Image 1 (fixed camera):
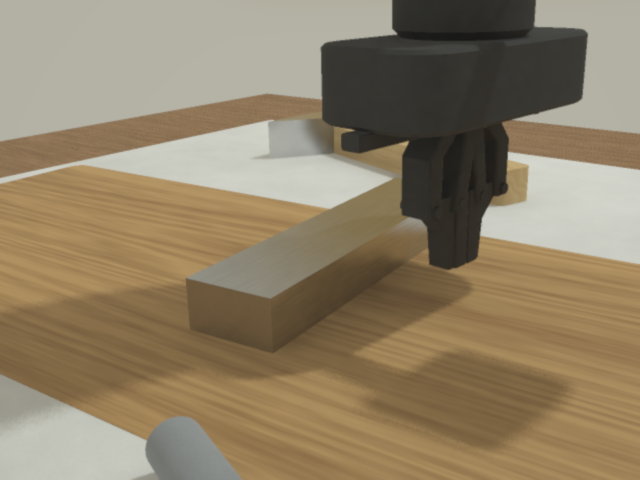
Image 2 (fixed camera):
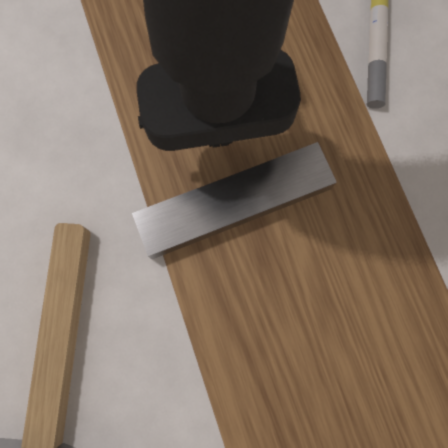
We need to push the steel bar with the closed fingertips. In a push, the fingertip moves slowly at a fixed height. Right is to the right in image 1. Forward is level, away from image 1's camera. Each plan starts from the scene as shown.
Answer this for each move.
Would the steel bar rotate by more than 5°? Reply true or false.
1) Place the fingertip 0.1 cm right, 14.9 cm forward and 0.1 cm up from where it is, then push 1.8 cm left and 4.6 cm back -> false
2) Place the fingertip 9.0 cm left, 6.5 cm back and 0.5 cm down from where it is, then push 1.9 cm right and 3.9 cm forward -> false
